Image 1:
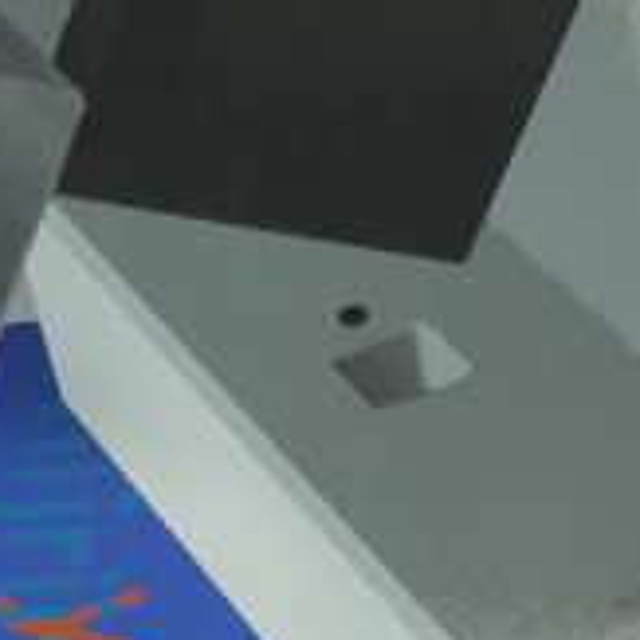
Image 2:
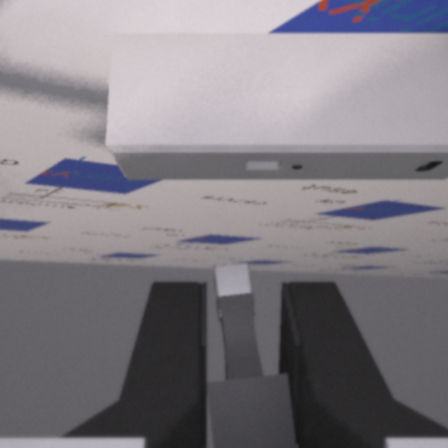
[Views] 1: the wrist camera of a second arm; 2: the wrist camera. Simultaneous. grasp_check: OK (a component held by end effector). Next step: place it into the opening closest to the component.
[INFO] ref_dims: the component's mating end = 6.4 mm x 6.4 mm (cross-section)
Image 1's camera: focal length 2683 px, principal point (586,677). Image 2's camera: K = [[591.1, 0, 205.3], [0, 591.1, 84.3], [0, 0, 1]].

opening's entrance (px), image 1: (400,365)
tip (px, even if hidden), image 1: (405,171)
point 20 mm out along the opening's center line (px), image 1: (355,103)
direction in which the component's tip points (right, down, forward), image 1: [0.23, 0.71, 0.66]
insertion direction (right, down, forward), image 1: [0.09, 0.71, 0.70]
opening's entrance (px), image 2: (263,166)
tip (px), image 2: (230,267)
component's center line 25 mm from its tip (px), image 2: (249,425)
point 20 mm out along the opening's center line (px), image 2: (267,274)
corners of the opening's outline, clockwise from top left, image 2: (247,162), (283,162), (279,170), (245,170)
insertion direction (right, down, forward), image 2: [0.00, -0.93, 0.36]
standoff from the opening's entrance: 18.8 mm
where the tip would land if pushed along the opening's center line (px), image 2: (229,165)
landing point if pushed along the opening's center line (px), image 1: (445,418)
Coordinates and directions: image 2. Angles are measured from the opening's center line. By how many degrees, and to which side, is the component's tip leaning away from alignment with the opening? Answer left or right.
6 degrees, left
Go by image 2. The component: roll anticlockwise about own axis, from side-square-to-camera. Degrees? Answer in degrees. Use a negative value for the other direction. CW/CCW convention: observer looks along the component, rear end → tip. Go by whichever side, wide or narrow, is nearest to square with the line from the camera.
-3
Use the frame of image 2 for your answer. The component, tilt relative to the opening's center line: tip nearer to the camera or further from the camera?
further
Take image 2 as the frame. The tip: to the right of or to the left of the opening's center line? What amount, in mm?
left, 6.7 mm
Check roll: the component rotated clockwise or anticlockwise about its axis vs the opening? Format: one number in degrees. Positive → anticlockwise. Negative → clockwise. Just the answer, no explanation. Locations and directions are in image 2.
0
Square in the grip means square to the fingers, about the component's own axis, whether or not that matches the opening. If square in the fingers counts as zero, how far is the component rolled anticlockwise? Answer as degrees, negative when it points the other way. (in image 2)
0
